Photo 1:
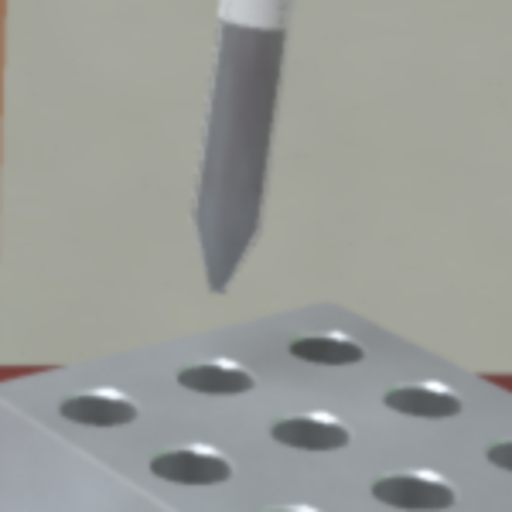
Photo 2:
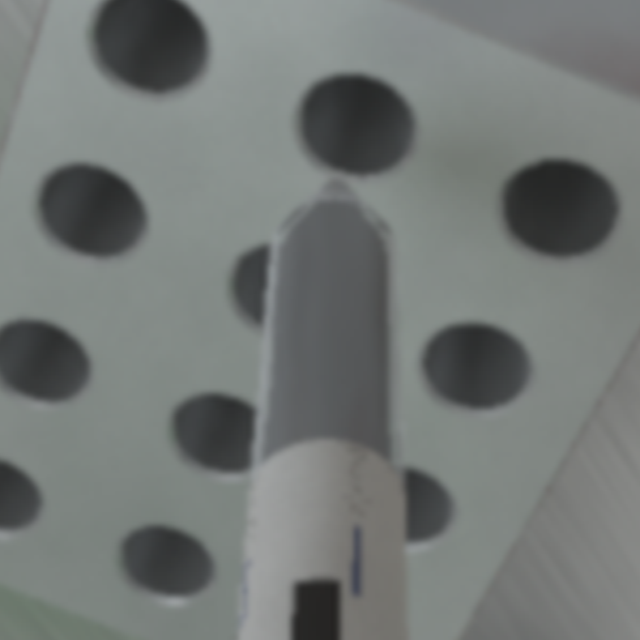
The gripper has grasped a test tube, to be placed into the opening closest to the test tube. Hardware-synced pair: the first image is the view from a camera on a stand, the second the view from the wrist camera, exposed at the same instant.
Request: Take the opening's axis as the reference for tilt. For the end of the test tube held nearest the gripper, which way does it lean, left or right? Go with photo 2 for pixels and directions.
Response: right

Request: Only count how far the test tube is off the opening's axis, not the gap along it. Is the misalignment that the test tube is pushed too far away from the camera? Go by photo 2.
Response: No
